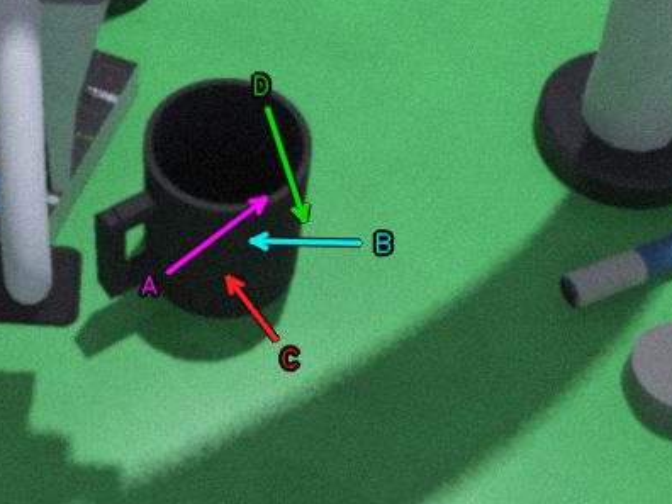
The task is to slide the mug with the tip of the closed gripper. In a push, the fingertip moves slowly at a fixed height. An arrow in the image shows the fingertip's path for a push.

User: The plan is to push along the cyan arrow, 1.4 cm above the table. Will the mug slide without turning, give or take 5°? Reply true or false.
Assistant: true
